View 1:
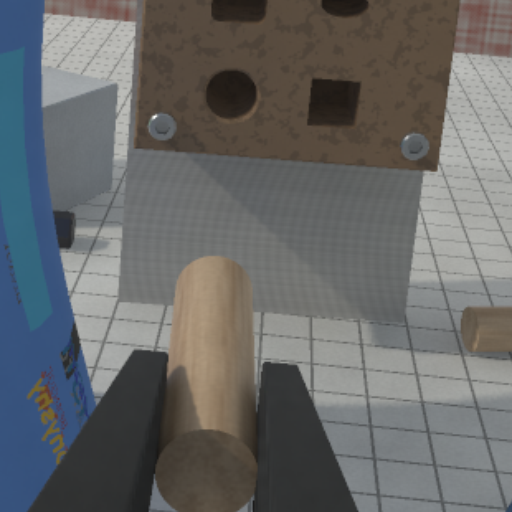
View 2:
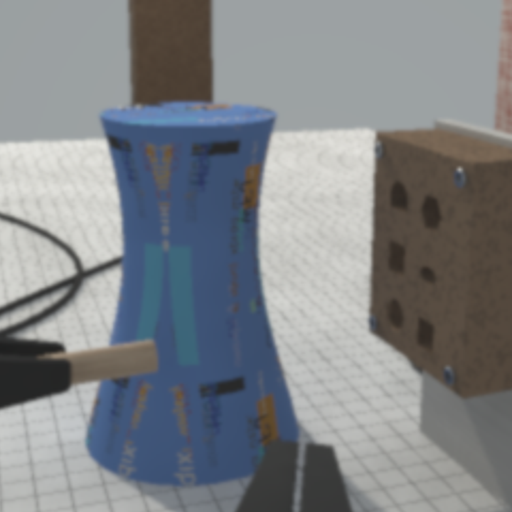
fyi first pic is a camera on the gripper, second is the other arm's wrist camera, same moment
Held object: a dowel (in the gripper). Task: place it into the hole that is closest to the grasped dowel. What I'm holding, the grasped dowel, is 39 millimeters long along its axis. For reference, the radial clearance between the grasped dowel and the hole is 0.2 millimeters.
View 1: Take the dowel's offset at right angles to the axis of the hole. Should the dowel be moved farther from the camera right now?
No
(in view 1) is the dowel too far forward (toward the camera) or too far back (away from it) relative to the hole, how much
too far back, 2.9 mm
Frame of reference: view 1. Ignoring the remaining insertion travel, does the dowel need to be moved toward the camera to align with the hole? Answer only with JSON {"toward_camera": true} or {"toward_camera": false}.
{"toward_camera": true}
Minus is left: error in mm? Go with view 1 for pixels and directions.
-2.9 mm
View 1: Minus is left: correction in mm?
2.9 mm
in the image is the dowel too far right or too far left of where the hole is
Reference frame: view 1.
too far left
